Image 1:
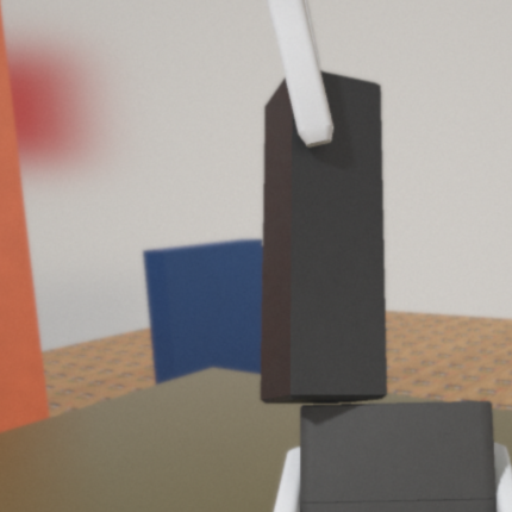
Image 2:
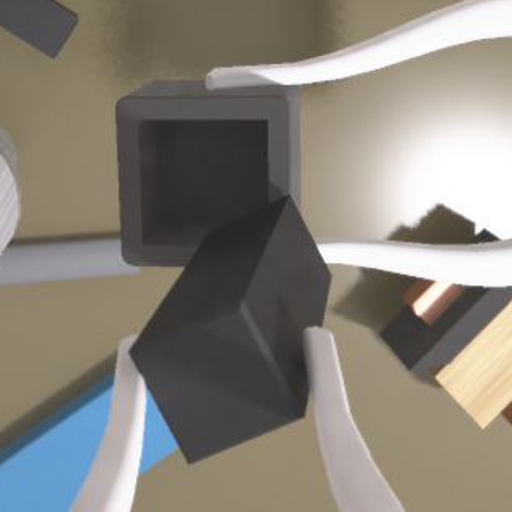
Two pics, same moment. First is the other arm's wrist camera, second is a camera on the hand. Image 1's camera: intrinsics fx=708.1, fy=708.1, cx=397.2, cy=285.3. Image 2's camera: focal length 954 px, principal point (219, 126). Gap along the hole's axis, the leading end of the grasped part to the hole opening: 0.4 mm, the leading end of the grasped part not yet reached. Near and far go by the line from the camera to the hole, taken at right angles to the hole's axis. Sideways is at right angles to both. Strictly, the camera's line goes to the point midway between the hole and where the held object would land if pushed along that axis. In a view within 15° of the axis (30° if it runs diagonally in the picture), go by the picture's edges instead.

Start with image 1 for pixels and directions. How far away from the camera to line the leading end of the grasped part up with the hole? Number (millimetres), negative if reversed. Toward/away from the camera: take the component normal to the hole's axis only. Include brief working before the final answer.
Image 1: tip at (321, 401), hole at (396, 403)
Image 2: tip at (270, 252), hole at (203, 183)
Let g be the gap along the axis, d the offset away from image 1's camera, and s the offset to the right in image 1
s ≈ -12.7 mm
In image 1 it looks 0.5 mm out along the axis: 1.0 g = 0.5
In image 2 it looks 16.6 mm across the axis (right is positive): -0.78 d - 0.63 s = 16.6
Solving: g = 0.5 mm, d = -11.0 mm
So: 11.0
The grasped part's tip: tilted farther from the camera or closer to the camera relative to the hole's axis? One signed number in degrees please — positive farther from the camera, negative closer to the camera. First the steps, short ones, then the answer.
Tip at (321, 401)
30 mm back along its center line: (321, 225)
If it were straight, that would be at (321, 223)
The difference has a component of 1.4 px farther from the camera
At about 1.51 px/mm, that's 1.4 / 1.51 = 0.9 mm
Its rear end leans asin(0.9 / 30) = 2° that way, so its tip points closer to the camera
So: -2
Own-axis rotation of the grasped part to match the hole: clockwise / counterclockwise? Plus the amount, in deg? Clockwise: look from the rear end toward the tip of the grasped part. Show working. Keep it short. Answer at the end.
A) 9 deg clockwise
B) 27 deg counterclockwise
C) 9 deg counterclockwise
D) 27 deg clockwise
Across its tip, its midline runs from (278, 401) to (362, 401)
Matched to the hole, that would run from (277, 402) to (366, 400)
So it's rolled about 27° counterclockwise
So: D
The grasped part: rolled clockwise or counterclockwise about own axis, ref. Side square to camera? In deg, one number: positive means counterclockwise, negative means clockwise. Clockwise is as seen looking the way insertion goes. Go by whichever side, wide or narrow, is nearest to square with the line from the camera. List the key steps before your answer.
Across its tip, its midline runs from (278, 401) to (362, 401)
Square to the camera, that would run from (276, 402) to (366, 400)
So it's rolled about 21° counterclockwise
So: 21
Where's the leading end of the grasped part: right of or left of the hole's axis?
Left
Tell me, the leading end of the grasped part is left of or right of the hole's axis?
Left
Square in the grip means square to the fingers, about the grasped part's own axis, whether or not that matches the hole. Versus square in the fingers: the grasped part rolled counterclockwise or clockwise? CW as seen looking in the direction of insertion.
Counterclockwise
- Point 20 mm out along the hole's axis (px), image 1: (393, 293)
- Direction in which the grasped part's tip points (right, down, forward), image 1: [0.02, 0.98, -0.20]
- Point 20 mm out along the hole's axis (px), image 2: (183, 212)
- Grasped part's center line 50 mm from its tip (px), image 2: (220, 370)
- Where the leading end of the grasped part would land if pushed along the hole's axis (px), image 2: (270, 251)
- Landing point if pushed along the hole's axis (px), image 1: (321, 404)
